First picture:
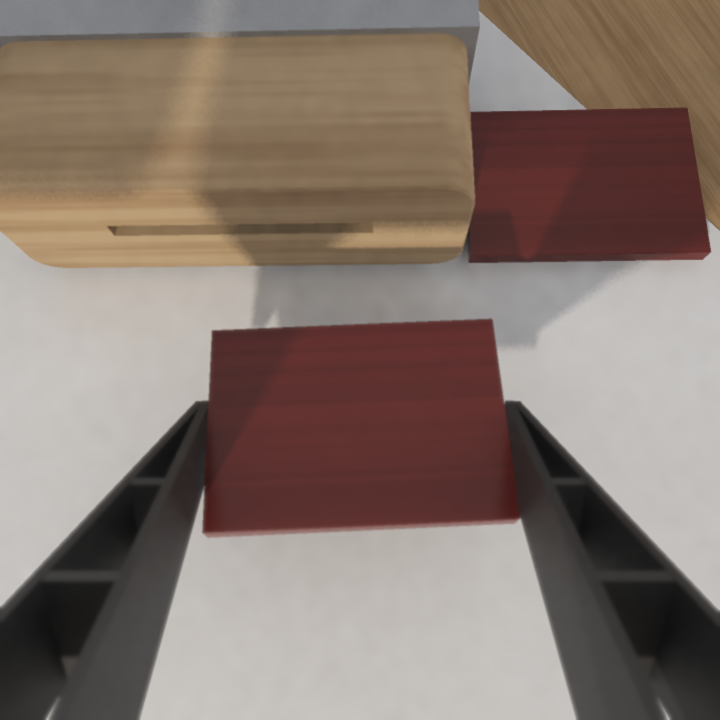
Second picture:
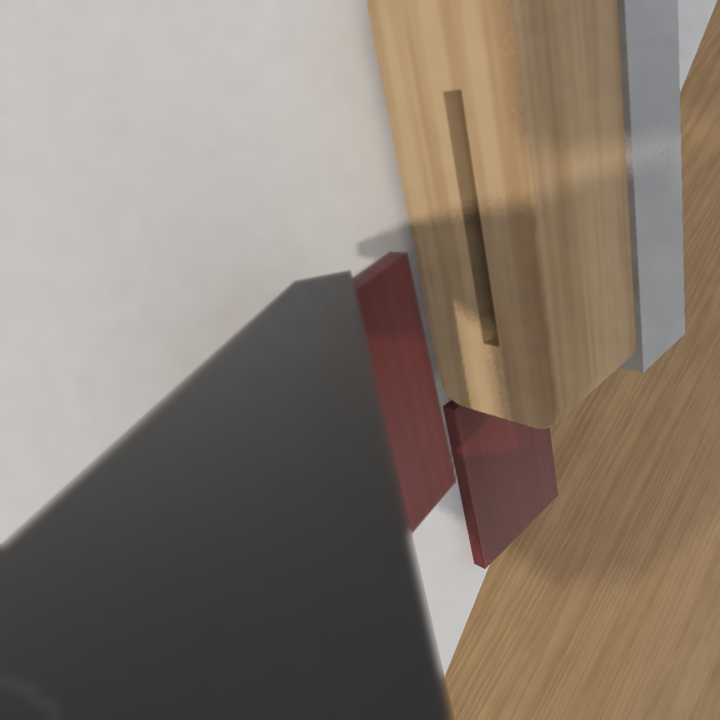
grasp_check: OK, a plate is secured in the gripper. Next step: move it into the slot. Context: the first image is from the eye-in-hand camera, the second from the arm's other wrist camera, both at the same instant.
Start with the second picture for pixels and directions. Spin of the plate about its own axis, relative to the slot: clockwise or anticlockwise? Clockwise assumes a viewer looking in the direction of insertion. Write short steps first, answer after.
Across its leading end, its midline runs from (399, 251) to (448, 478)
Matched to the slot, that would run from (396, 251) to (451, 479)
So it's rolled about 2° clockwise
Answer: Clockwise

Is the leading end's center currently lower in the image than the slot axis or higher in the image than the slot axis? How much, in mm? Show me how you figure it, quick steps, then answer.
Leading end at (426, 375), slot at (473, 228)
Gap along the axis ≈ 23.4 mm
Pushed straight in, it lands at (492, 329)
Its miss has a component of 96.1 px toward the bottom of the picture
Scale that way ≈ 4.46 px/mm
Offset = 96.1 / 4.46 = 21.5 mm
Answer: Lower, 21.5 mm

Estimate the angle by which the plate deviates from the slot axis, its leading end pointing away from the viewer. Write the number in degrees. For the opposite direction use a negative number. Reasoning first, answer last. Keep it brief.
Leading end at (426, 375)
10 mm back along its center line: (399, 400)
If it were straight, that would be at (394, 397)
The difference has a component of 2.4 px toward the viewer
At about 2.78 px/mm, that's 2.4 / 2.78 = 0.9 mm
Its rear end leans asin(0.9 / 10) = 5° that way, so its leading end points away from the viewer
Answer: 5

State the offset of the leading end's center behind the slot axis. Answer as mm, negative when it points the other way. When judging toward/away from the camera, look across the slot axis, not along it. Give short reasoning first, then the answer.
The second picture: leading end at (426, 375), slot at (473, 228)
The first picture: leading end at (352, 328), slot at (241, 229)
Let g be the gap along the axis, d the offset away from the second picture's camera, and s the offset downward in the second picture
s ≈ 21.5 mm
In the second picture it looks 22.7 mm out along the axis: 0.69 g + 0.72 d - 0.07 s = 22.7
In the first picture it looks 23.5 mm across the axis (right is positive): 0.68 d + 0.74 s = 23.5
Solving: g = 23.4 mm, d = 11.2 mm
Answer: 11.2

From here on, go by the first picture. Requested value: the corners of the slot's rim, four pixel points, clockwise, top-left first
(106, 225), (373, 222), (373, 232), (114, 236)

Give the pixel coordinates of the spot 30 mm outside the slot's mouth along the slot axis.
(234, 361)

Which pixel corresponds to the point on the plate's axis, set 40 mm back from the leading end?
(361, 525)

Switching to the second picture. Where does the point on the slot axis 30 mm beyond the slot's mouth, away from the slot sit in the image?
(377, 280)

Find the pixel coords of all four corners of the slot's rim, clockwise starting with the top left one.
(442, 91), (461, 89), (499, 347), (483, 343)

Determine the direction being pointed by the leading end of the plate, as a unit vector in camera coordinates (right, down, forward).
[0.61, -0.50, 0.62]

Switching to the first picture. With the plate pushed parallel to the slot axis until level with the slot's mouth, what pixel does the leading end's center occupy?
(352, 225)
